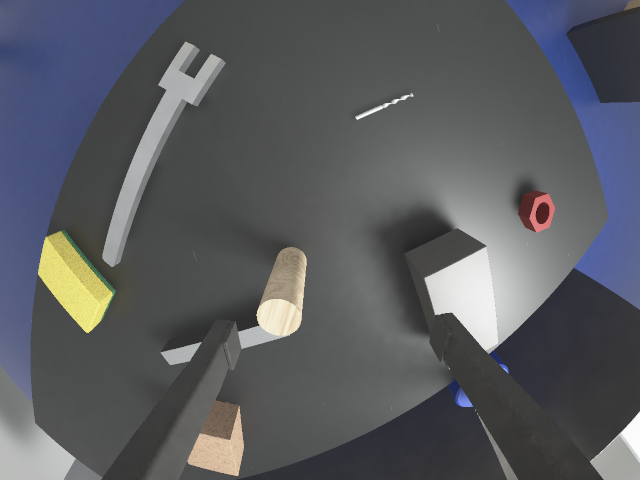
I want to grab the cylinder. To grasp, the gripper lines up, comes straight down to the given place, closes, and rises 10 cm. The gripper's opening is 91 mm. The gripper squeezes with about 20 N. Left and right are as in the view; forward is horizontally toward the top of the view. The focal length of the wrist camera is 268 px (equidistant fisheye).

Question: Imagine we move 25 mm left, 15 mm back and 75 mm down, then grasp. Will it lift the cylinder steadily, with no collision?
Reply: Yes.

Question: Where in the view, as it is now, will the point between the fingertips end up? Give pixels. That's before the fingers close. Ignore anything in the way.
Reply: (295, 288)

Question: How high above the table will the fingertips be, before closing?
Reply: 59 mm

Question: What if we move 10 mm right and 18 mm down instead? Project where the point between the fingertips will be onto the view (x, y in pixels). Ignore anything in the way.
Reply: (354, 312)

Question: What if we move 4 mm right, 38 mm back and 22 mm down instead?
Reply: (339, 361)

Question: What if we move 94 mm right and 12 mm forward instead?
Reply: (514, 300)

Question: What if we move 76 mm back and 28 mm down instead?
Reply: (330, 393)

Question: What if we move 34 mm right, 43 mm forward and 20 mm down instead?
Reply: (408, 230)

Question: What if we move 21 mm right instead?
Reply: (382, 333)

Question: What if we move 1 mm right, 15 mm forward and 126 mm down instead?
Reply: (328, 228)

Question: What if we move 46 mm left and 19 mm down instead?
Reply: (246, 311)
